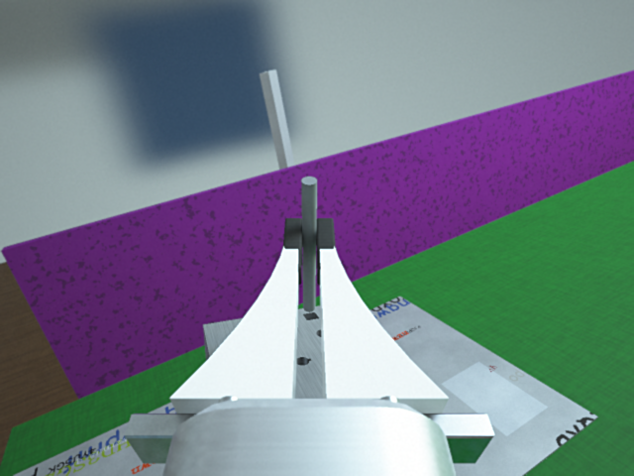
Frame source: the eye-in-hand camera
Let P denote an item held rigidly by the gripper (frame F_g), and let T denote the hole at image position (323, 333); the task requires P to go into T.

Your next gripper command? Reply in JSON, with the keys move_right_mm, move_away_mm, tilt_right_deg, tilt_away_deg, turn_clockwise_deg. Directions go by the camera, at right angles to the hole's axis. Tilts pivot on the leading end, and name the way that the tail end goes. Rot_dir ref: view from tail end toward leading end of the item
{"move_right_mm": 7.5, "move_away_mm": -0.2, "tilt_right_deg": 0, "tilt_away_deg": 22, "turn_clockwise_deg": 0}
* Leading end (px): [309, 307]
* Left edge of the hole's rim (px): [316, 333]
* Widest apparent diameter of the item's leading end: 12 px
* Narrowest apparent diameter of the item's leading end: 9 px
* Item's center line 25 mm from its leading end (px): [309, 271]
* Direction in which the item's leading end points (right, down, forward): [0.00, 0.77, 0.64]
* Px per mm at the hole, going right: 2.0
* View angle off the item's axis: 40 deg
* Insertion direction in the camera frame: [-0.02, 0.95, 0.31]
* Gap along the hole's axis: 14.2 mm
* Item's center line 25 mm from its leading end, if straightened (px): [310, 260]
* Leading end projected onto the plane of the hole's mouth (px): [308, 332]
